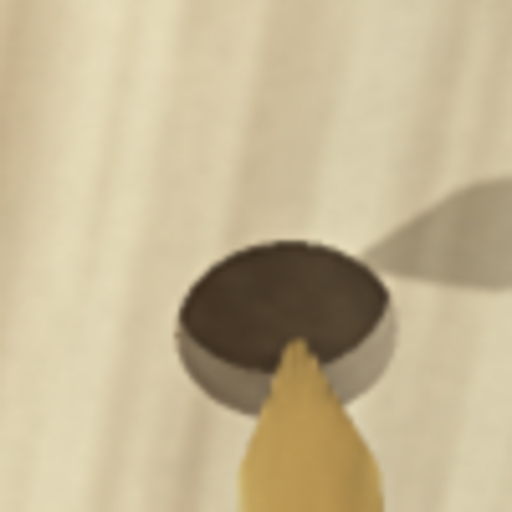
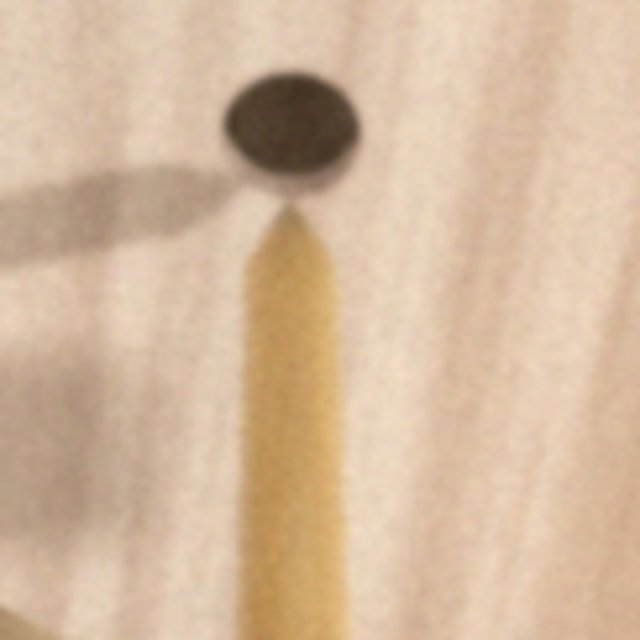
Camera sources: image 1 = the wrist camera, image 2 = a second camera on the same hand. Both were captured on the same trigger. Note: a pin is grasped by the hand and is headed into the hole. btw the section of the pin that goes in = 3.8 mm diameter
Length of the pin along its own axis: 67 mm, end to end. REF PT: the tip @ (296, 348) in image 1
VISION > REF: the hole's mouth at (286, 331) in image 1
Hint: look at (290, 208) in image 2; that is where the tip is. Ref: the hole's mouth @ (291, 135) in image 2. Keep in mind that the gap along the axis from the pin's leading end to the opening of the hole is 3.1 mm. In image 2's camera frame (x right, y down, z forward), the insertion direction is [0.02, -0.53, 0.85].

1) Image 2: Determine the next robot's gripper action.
Move the pin 1.9 mm closer to the camera. Then push it straight in.
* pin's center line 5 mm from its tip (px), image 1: (307, 467)
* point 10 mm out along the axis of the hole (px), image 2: (287, 247)
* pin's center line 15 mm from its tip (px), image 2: (291, 397)
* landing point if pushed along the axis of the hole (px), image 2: (291, 174)
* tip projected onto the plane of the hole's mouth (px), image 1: (288, 276)
